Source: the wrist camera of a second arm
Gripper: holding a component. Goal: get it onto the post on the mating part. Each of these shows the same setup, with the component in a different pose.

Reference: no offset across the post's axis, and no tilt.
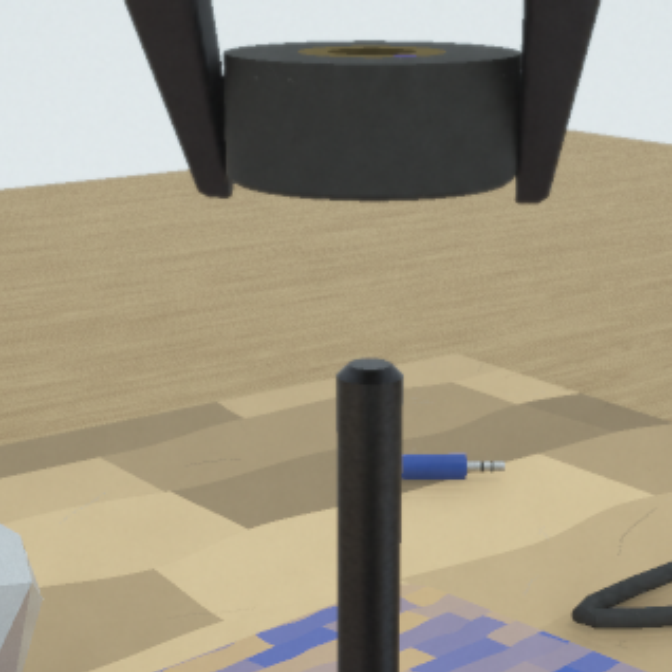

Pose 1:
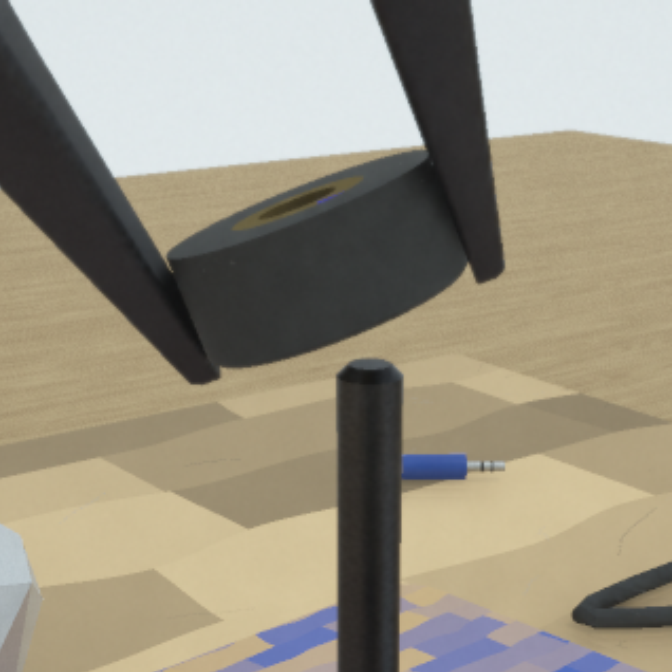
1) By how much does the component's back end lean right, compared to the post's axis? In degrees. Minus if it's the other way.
-21

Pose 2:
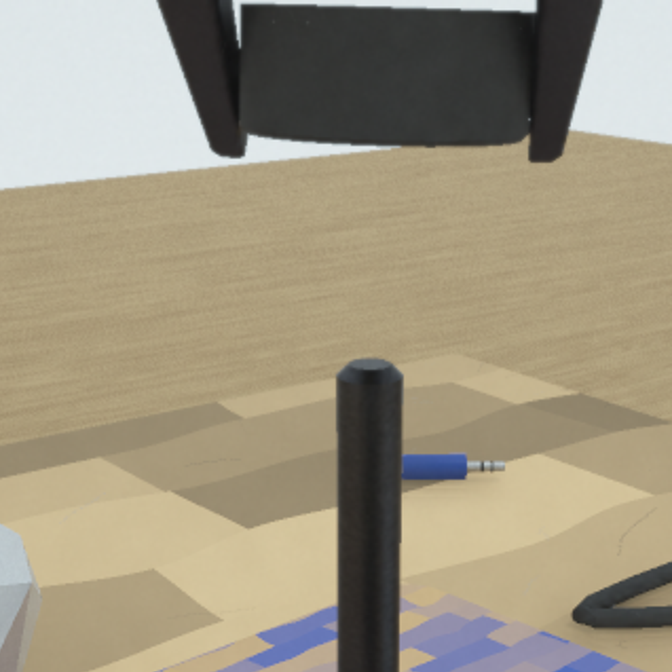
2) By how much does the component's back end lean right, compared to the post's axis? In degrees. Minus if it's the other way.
2

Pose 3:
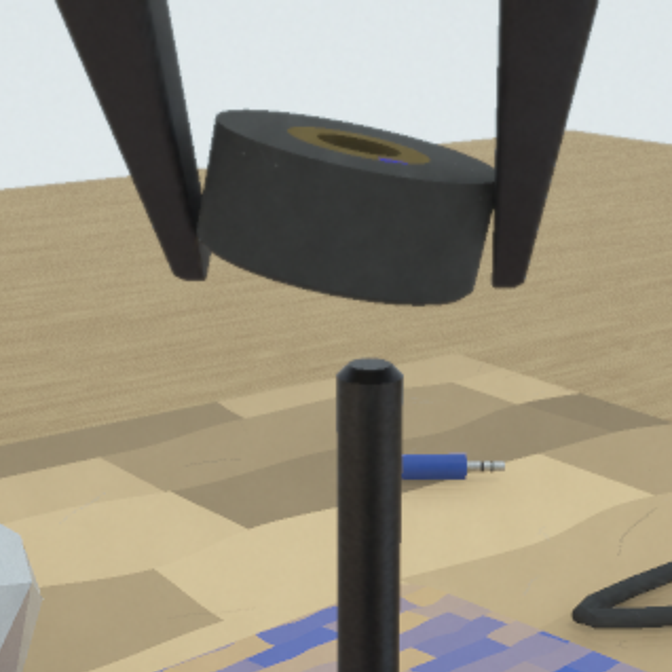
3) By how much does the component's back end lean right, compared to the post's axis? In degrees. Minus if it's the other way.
11

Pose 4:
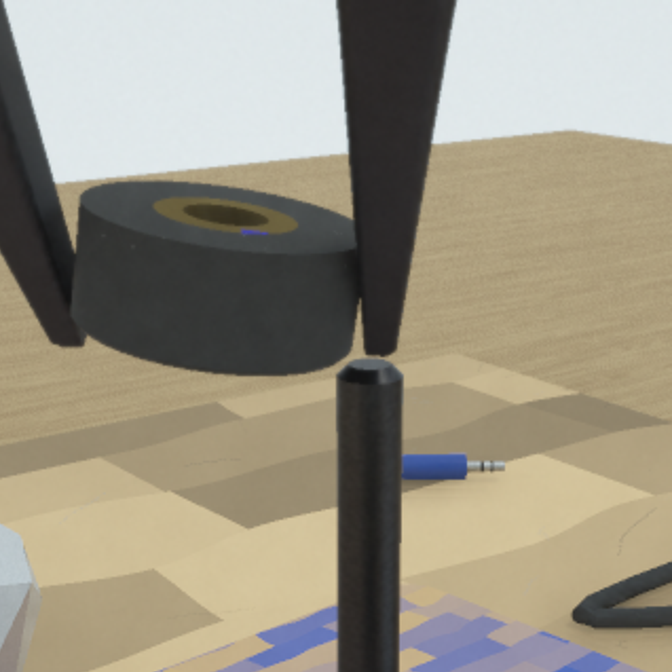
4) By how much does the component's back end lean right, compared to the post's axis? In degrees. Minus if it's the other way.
8

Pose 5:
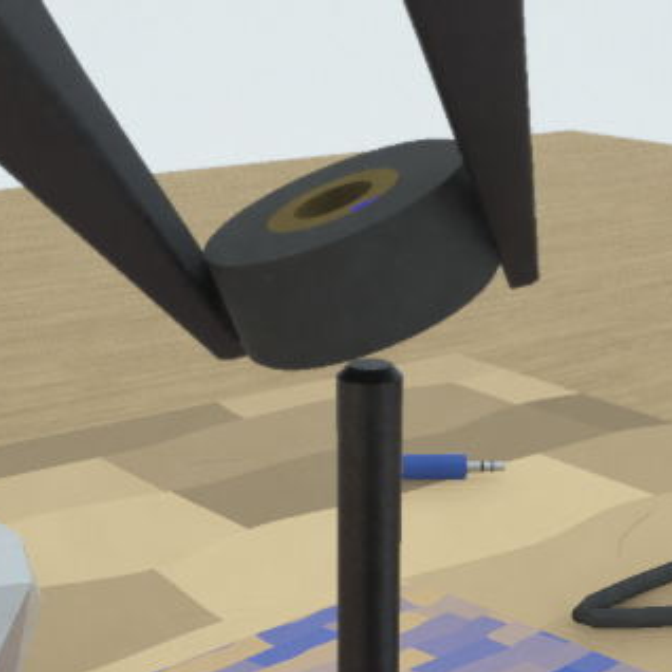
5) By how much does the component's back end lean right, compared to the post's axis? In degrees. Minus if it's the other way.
-21

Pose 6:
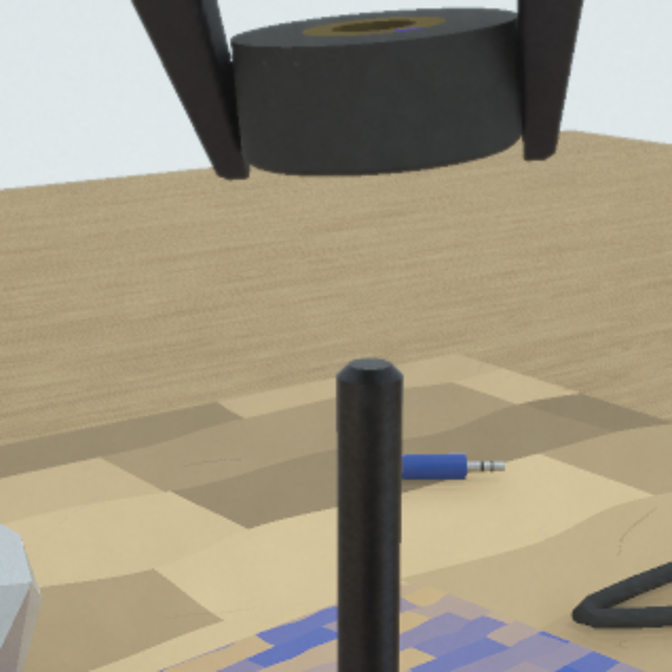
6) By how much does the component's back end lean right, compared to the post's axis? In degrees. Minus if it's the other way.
-5

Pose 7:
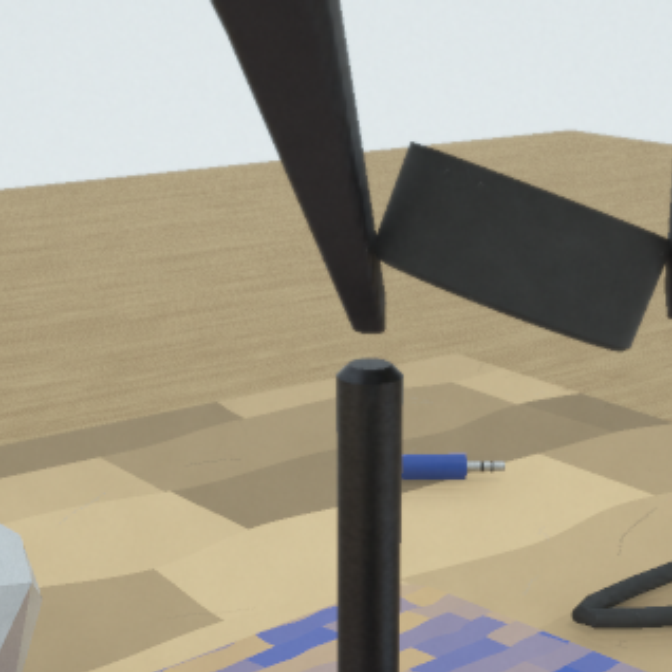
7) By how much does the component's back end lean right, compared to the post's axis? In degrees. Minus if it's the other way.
20
